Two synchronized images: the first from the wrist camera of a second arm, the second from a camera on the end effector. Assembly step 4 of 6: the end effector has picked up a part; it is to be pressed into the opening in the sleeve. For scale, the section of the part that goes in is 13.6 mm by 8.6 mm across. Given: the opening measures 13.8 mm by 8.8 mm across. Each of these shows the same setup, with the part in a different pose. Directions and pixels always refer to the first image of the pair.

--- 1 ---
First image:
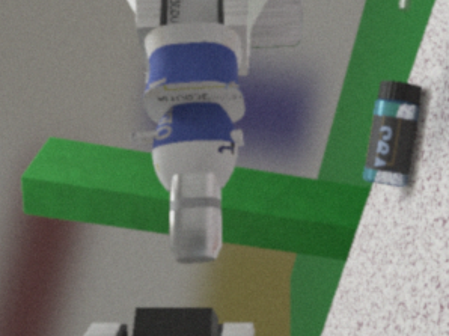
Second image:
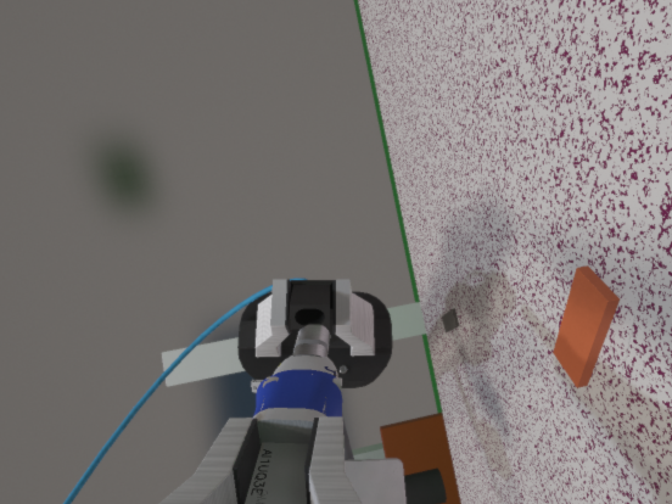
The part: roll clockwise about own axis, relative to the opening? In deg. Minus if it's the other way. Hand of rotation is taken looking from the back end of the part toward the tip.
0
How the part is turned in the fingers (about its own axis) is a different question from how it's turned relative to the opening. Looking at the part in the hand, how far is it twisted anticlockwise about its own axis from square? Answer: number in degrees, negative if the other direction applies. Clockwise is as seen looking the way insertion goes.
-3
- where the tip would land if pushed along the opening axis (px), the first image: [191, 313]

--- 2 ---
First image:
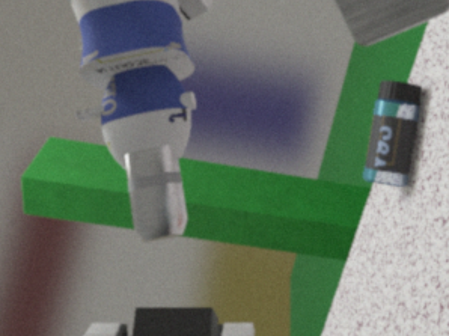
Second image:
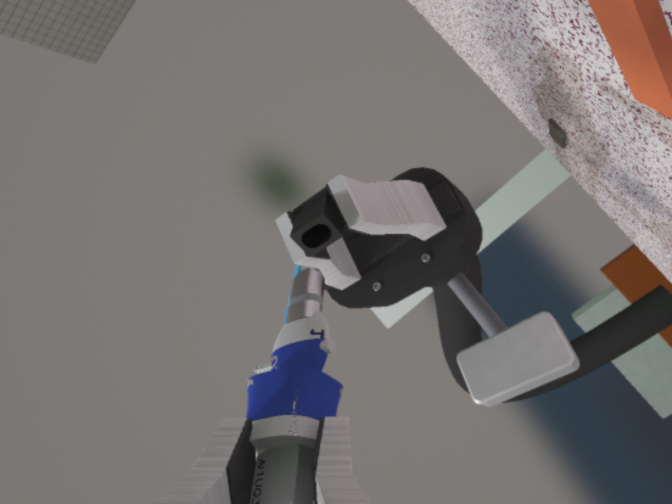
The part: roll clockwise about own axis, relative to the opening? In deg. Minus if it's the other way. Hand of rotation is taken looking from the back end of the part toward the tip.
5
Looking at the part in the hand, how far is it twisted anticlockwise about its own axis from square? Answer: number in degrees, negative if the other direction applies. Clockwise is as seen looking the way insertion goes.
30
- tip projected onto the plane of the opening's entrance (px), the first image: [155, 309]

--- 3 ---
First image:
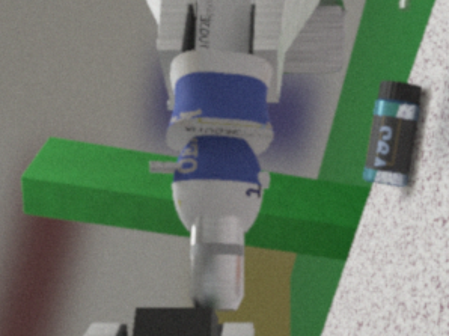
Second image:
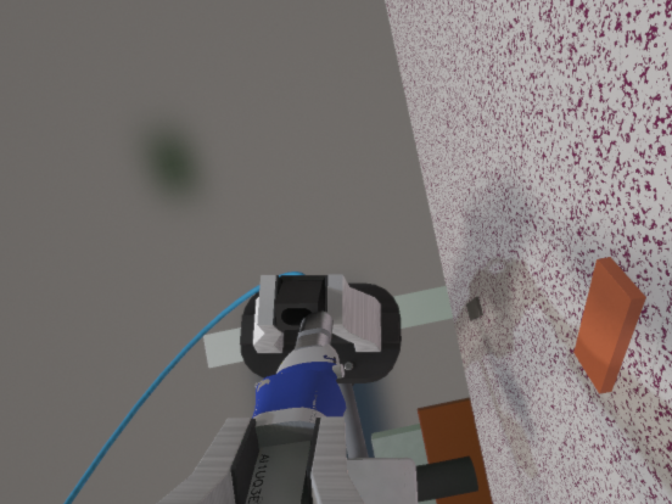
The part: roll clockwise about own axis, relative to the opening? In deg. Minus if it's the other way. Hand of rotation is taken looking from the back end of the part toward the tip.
-13
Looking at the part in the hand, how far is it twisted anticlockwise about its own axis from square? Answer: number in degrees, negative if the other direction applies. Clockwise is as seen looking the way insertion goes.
13
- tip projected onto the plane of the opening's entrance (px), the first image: [215, 312]
